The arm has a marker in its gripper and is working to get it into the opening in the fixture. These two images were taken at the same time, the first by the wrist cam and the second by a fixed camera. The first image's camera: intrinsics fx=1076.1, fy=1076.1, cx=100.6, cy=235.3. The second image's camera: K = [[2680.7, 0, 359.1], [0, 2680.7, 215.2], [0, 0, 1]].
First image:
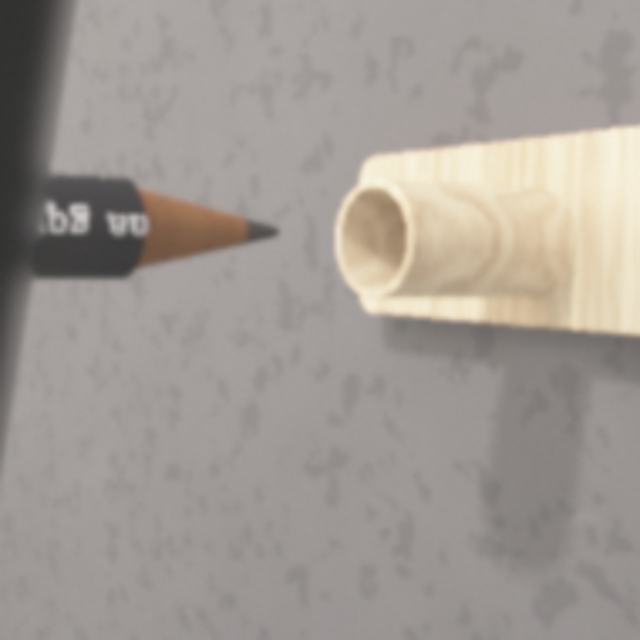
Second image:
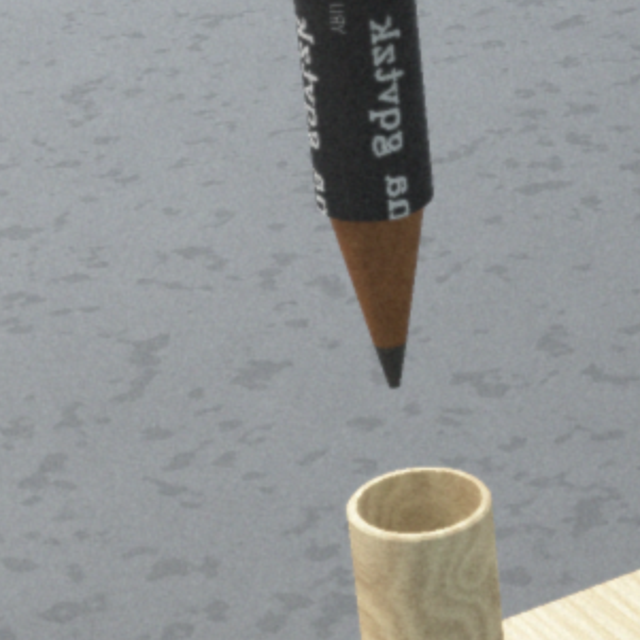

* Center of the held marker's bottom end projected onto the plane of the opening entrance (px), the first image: (366, 234)
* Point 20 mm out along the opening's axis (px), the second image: (405, 368)
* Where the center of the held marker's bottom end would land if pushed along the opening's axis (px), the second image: (406, 502)
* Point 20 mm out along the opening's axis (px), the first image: (268, 236)
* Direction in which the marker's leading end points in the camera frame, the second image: [0.10, 0.91, 0.40]
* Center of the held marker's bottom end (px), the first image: (276, 232)
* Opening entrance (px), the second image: (418, 501)
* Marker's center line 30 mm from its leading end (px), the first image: (103, 227)
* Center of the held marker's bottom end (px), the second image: (394, 385)
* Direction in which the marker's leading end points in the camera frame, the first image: [0.91, 0.02, 0.42]
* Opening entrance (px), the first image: (372, 238)
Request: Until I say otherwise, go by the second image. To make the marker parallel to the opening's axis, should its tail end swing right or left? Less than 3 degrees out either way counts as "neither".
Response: neither
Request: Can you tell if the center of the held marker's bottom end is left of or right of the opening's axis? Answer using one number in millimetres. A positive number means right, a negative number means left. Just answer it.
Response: -1.7
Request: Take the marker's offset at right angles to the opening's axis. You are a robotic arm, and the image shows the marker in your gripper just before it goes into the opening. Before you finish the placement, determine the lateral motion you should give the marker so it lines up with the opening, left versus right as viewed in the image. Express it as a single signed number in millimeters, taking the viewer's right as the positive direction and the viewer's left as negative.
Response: +1.7 mm
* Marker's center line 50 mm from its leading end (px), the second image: (357, 28)
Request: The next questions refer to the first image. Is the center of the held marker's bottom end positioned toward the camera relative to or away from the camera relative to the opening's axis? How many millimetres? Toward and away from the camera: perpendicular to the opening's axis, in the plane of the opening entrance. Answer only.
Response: Away, 1.5 mm
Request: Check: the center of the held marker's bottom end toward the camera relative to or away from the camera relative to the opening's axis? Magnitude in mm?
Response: Away, 1.5 mm
